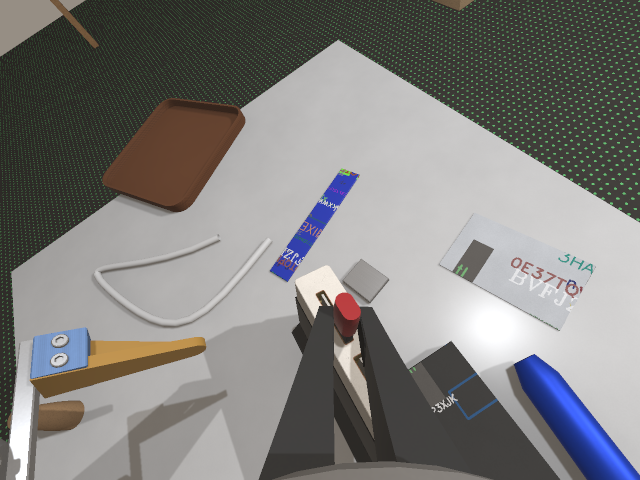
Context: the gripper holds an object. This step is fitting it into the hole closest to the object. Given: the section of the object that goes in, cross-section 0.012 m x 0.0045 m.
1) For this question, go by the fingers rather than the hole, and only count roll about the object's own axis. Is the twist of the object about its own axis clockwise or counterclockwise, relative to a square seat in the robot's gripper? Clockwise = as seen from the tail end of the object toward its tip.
counterclockwise
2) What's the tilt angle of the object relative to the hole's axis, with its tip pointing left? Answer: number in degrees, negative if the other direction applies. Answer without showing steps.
0.5
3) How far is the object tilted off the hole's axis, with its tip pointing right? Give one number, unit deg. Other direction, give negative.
-0.5
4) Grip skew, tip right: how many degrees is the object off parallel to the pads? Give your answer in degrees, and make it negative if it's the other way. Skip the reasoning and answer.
-0.9
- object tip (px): (343, 331)
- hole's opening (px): (343, 331)
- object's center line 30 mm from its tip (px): (347, 309)
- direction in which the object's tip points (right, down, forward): [-0.01, 0.57, 0.82]
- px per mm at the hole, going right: 1.9
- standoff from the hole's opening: 0.2 mm
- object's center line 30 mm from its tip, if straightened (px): (346, 309)
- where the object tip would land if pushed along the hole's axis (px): (343, 331)
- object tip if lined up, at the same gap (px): (343, 331)
